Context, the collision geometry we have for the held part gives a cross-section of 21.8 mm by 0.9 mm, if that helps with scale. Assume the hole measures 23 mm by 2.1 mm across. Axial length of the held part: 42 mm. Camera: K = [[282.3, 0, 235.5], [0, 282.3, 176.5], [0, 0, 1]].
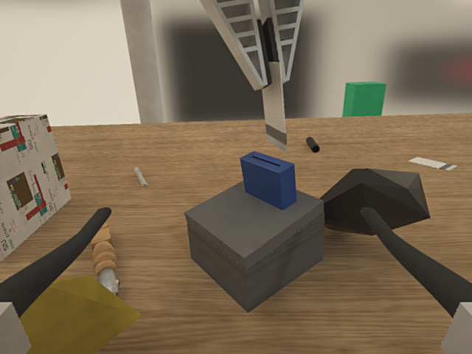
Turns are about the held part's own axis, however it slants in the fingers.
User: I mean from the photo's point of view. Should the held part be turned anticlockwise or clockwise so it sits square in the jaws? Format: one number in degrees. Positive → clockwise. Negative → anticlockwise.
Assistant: +9

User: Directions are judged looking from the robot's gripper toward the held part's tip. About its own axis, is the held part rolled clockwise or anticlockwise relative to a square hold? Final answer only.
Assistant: anticlockwise

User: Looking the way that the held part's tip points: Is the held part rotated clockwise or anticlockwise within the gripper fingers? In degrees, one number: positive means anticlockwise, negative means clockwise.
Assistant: +9

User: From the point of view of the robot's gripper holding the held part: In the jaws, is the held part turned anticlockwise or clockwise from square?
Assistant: anticlockwise
